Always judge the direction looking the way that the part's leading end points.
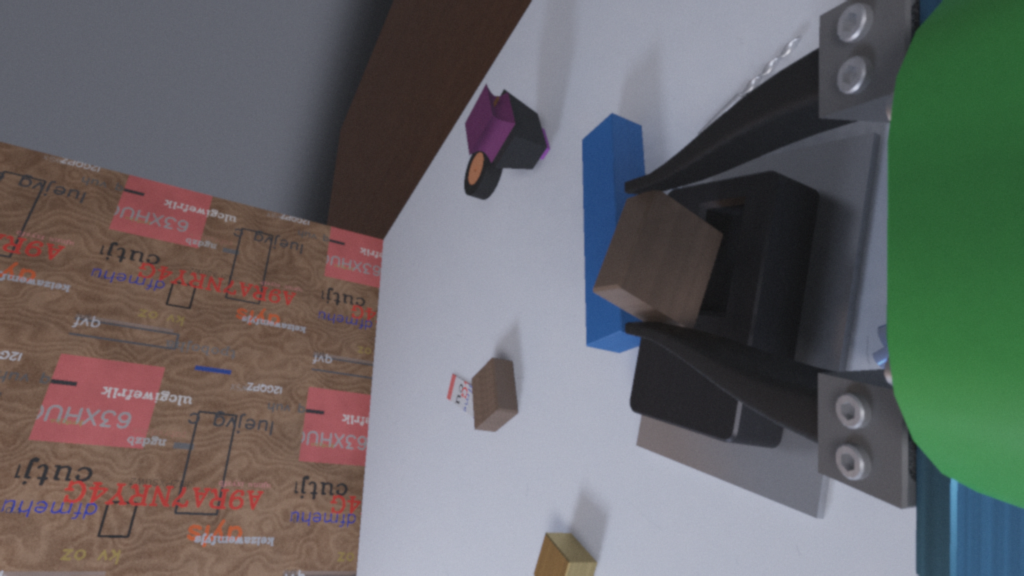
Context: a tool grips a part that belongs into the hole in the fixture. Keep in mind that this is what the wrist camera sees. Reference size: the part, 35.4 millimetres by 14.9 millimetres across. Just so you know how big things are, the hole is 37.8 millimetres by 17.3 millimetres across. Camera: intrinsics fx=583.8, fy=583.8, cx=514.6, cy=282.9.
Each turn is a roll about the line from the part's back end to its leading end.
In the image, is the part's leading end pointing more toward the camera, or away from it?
Away
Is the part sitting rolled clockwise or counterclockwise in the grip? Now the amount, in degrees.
Counterclockwise, 7°
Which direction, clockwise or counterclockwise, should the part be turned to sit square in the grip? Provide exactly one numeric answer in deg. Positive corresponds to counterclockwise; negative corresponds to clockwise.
-7
